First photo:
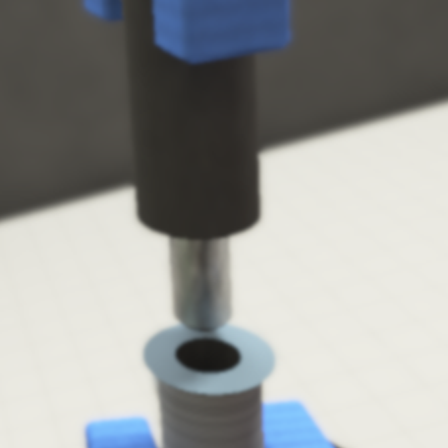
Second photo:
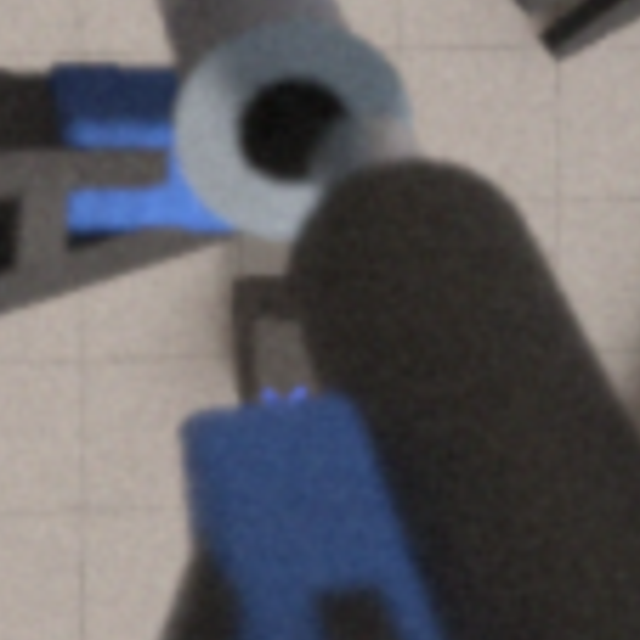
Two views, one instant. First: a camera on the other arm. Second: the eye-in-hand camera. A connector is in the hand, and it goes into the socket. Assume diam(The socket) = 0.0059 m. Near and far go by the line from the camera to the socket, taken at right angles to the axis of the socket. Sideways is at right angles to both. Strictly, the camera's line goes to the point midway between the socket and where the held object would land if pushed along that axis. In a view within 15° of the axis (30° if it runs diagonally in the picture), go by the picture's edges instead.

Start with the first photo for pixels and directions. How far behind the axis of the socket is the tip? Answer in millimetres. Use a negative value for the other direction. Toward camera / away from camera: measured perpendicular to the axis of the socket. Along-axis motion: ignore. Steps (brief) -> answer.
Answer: The first photo: tip at (202, 320), socket at (207, 355)
The second photo: tip at (363, 158), socket at (293, 130)
Let g be the gap along the axis, d the offset away from the first photo's camera, and s the offset to the right in the first photo
s ≈ -0.3 mm
In the first photo it looks 3.1 mm out along the axis: 0.84 g + 0.54 d = 3.1
In the second photo it looks 2.7 mm across the axis (right is positive): 0.78 d - 0.63 s = 2.7
Solving: g = 1.6 mm, d = 3.2 mm
So: +3.2
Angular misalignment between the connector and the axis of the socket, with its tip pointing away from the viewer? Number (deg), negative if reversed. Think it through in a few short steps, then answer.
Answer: If it were straight, the connector would be seen about 60° from end-on
It's seen about 59° from end-on
Its back end leans 60 - 59 = 1° toward the viewer, so its tip points away from the viewer
So: +1
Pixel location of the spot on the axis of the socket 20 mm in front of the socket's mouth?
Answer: (197, 149)
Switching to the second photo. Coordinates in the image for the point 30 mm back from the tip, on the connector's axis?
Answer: (518, 526)
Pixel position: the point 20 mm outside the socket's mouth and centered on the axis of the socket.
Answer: (376, 344)
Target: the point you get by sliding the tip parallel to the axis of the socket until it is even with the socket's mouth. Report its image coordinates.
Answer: (357, 143)
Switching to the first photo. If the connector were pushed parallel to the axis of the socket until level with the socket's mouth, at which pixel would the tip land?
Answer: (203, 336)
